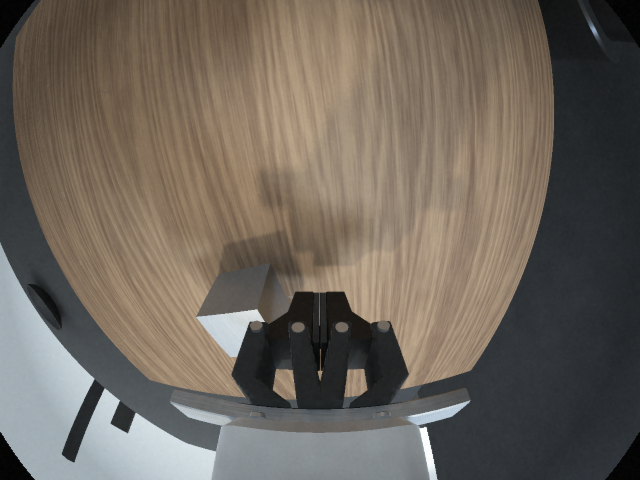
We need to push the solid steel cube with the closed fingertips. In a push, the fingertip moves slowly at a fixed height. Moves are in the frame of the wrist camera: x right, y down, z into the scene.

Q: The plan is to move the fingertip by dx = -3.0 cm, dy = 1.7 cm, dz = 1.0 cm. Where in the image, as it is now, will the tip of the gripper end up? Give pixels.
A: (262, 333)

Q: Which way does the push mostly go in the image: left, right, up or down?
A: left

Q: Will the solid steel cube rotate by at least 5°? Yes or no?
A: Yes

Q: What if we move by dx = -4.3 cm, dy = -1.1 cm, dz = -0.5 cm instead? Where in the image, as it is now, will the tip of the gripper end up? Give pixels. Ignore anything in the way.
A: (224, 286)
